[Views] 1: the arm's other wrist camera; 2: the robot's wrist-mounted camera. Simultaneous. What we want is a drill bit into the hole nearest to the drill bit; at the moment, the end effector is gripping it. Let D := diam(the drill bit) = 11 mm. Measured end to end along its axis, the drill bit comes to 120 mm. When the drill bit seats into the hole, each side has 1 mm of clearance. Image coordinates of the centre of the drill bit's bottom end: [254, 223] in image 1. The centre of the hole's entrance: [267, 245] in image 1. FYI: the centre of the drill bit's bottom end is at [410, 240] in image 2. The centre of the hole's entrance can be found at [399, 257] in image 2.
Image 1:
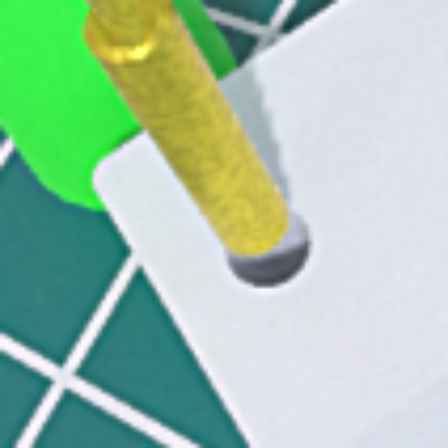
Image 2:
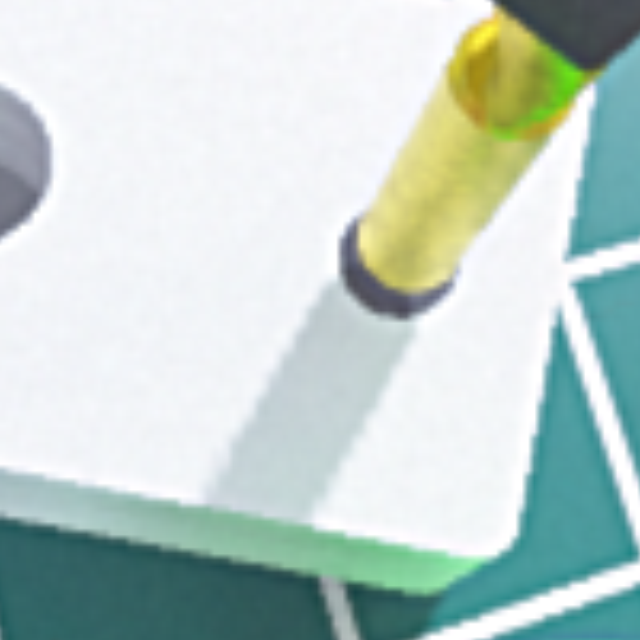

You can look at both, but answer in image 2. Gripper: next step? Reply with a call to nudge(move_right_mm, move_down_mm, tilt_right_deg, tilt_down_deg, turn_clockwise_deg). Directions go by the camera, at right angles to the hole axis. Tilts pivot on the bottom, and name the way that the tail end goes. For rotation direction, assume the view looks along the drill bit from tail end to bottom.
nudge(0.0, 0.0, 0, 0, 0)
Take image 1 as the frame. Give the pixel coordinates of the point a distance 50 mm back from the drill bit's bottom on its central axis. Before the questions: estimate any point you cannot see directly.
[136, 34]
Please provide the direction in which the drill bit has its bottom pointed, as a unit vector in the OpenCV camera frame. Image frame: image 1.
[0.38, 0.61, 0.70]
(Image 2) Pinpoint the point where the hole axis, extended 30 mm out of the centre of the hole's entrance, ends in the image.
[449, 179]
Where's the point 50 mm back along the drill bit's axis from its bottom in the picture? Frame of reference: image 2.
[508, 86]
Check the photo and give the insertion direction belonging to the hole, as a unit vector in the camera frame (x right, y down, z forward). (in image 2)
[-0.28, 0.35, 0.90]
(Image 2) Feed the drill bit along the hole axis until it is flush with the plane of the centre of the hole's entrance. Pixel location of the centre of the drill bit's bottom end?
[399, 257]
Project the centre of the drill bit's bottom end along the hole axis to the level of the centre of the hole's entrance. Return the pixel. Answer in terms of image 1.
[267, 245]
